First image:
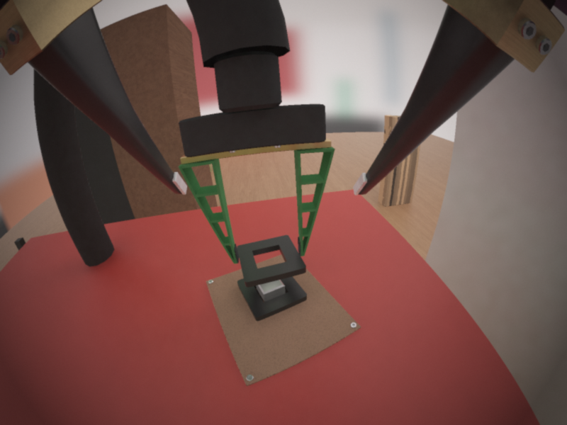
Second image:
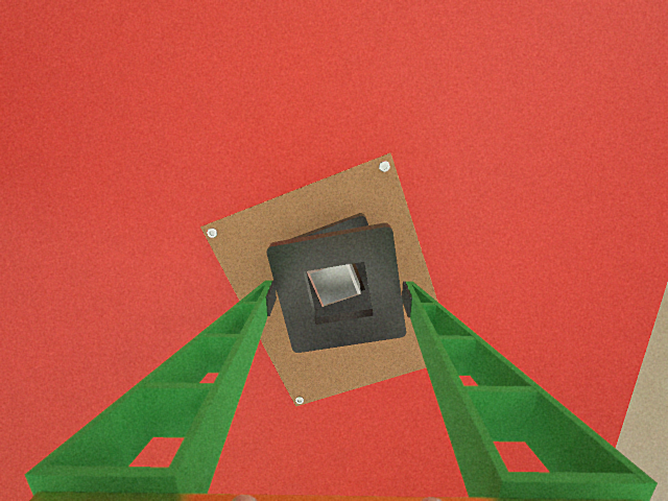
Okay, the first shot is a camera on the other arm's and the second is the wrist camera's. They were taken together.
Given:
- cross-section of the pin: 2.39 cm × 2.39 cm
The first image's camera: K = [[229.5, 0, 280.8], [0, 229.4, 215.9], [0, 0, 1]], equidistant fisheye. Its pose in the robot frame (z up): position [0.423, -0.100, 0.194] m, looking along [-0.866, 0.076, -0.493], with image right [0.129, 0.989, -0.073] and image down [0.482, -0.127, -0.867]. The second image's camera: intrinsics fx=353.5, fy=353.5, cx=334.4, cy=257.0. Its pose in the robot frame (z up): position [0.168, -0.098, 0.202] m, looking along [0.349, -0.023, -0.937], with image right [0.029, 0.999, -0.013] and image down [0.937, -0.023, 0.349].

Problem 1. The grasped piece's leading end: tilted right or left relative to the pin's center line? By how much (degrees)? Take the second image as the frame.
0 degrees
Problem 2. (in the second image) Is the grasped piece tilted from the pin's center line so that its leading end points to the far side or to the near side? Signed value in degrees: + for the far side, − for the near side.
0
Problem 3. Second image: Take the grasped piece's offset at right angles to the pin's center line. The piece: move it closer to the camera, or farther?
Farther
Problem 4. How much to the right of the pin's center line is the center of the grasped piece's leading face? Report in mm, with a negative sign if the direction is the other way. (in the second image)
2.9
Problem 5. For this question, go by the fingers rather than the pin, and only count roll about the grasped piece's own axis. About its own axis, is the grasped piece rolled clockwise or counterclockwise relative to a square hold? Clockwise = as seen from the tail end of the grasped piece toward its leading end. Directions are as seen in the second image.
Counterclockwise
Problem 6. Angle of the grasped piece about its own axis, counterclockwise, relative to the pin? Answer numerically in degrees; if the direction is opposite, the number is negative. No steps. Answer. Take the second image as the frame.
-11
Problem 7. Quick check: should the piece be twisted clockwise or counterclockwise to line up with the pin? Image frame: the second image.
counterclockwise
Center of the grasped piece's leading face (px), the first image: (269, 261)
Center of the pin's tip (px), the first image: (269, 282)
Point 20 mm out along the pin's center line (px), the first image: (267, 268)
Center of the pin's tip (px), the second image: (333, 284)
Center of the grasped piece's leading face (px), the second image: (339, 287)
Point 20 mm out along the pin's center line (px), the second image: (333, 300)
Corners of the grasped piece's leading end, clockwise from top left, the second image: (267, 242), (390, 221), (404, 329), (294, 345)
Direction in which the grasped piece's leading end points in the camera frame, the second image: [0.01, -0.35, 0.94]
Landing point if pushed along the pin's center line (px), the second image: (339, 271)
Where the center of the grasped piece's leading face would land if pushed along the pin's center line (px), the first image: (271, 276)
